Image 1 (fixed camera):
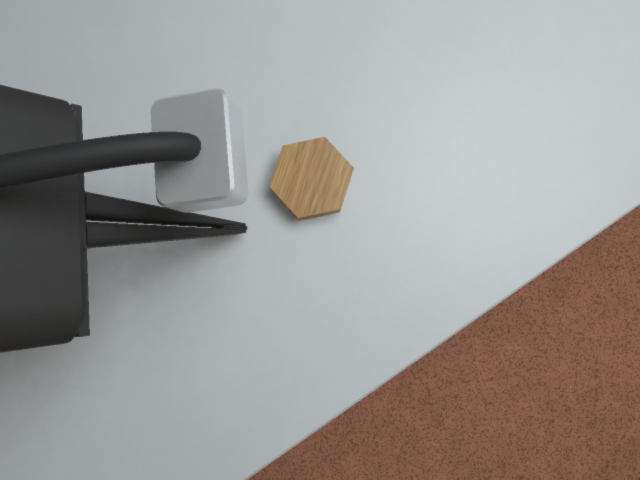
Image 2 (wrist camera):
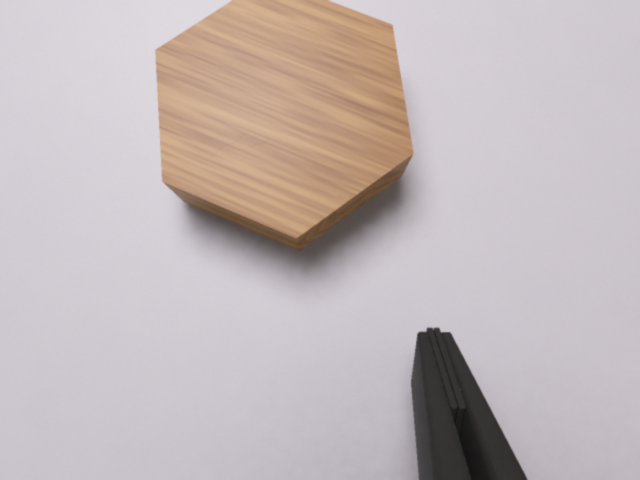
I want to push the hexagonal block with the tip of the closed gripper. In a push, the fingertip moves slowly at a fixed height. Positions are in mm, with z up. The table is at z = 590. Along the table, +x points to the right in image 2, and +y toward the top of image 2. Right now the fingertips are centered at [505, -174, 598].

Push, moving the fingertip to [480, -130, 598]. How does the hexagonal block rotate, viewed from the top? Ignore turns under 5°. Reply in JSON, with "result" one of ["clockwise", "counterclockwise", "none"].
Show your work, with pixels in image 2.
The push goes from [428, 353] to [317, 169].
In image 2, it goes mostly up.
The center of mass is at [284, 116].
The push's line passes through the center of mass.
Pushing up, through the center of mass, slides it with almost no turn.
Answer: {"result": "none"}

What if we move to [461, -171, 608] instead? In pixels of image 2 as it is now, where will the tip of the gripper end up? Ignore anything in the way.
[226, 341]
